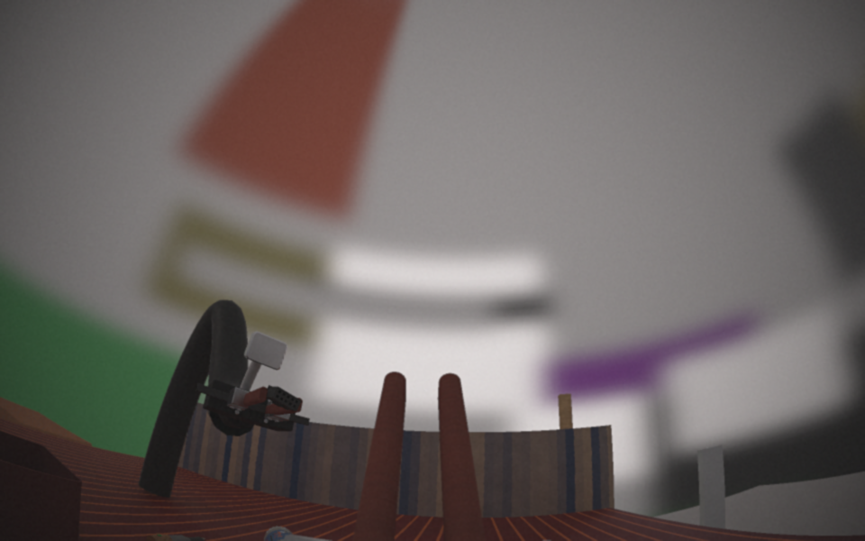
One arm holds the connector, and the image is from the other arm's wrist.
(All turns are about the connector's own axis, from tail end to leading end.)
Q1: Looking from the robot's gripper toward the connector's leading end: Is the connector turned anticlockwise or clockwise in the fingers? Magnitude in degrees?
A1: Anticlockwise, 13°
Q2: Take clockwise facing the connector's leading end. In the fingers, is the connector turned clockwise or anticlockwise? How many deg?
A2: Clockwise, 13°
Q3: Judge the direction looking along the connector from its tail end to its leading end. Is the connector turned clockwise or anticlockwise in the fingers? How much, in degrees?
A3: Anticlockwise, 13°
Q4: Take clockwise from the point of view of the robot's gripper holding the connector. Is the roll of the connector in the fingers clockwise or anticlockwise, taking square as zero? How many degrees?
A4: Anticlockwise, 13°
